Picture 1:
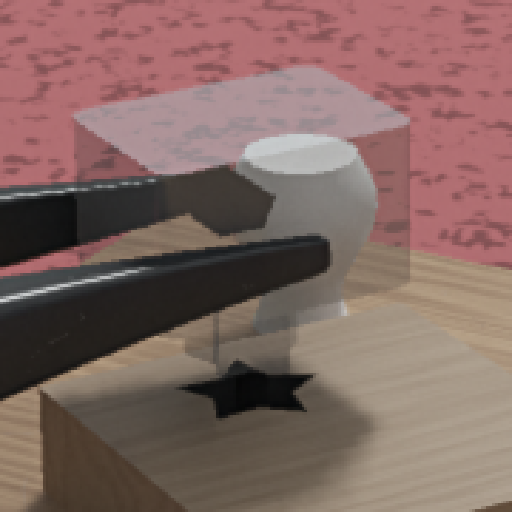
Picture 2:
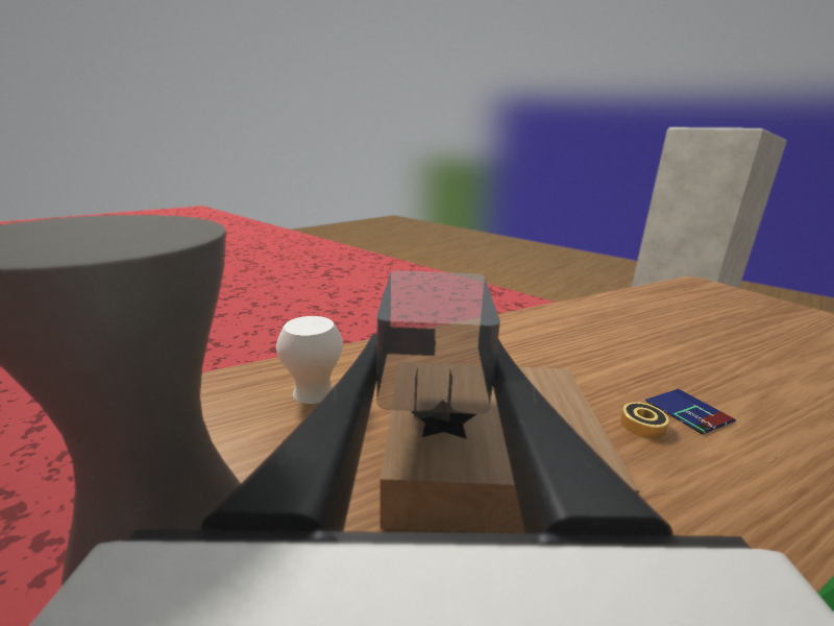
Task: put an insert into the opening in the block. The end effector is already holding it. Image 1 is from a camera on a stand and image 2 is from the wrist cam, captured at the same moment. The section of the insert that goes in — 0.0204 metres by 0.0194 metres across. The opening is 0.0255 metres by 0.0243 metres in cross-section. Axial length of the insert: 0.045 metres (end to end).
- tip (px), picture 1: (244, 357)
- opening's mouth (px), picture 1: (250, 390)
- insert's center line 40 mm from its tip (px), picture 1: (241, 144)
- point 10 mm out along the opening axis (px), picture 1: (250, 337)
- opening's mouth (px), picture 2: (443, 419)
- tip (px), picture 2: (431, 407)
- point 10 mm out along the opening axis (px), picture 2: (445, 396)
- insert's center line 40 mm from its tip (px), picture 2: (437, 306)
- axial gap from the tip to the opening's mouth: 4.1 mm
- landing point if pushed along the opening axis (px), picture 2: (431, 416)
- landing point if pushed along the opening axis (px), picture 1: (245, 379)
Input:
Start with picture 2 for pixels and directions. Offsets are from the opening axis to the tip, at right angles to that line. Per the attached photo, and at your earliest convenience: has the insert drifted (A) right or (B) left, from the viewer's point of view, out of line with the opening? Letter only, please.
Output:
B
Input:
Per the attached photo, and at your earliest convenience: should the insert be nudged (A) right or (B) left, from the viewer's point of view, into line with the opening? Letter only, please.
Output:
A
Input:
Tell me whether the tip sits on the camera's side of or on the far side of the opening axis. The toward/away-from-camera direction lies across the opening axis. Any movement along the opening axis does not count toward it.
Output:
far side
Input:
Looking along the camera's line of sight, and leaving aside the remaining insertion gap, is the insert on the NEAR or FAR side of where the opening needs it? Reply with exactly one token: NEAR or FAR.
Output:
FAR
